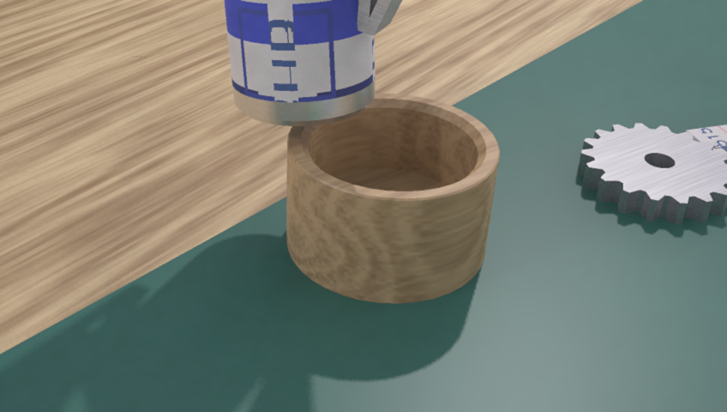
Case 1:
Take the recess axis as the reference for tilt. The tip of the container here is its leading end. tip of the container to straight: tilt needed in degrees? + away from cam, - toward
+7.3°

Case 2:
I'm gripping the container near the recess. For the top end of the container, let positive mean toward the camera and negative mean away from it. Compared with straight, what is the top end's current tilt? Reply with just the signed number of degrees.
-7.3

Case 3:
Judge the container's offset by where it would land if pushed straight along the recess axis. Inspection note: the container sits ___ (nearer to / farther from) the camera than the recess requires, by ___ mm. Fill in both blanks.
Farther from, 11.0 mm

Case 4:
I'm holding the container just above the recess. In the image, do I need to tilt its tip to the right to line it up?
No

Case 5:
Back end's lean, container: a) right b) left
b

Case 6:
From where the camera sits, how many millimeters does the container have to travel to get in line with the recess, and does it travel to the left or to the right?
22.0 mm, to the right
